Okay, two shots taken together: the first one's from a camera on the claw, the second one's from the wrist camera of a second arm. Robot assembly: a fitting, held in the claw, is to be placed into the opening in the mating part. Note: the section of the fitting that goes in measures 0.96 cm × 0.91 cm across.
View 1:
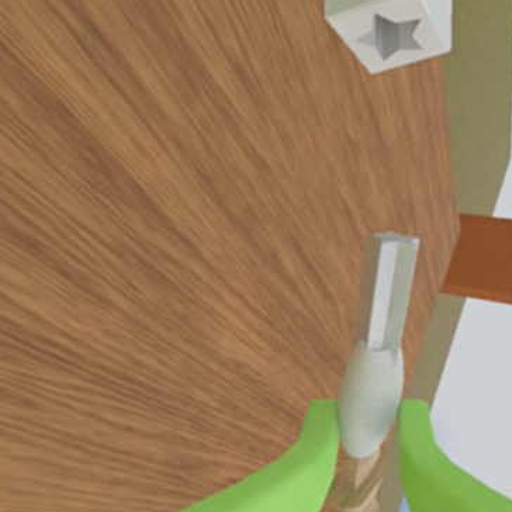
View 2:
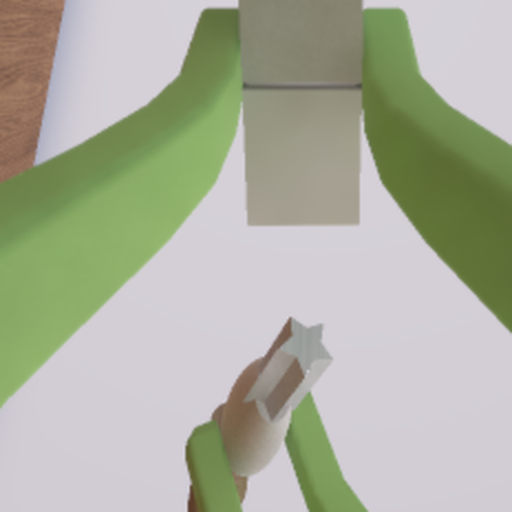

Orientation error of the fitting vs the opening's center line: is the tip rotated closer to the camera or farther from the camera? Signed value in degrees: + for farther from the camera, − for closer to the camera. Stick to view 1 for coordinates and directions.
-26
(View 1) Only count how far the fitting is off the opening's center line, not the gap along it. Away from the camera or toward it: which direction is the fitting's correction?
Toward the camera.
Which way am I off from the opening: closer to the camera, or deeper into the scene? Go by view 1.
Deeper into the scene.
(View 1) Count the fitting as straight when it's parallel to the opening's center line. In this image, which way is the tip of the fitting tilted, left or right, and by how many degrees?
Right, 8 degrees
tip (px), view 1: (395, 237)
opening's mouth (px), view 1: (390, 37)
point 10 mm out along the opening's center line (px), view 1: (390, 102)
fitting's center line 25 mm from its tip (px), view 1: (375, 364)
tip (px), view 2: (306, 344)
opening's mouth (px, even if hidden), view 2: (304, 191)
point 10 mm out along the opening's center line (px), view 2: (305, 248)
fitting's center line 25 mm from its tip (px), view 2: (266, 400)
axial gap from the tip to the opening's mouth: 31.1 mm
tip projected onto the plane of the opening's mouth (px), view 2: (305, 180)
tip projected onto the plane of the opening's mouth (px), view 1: (397, 47)
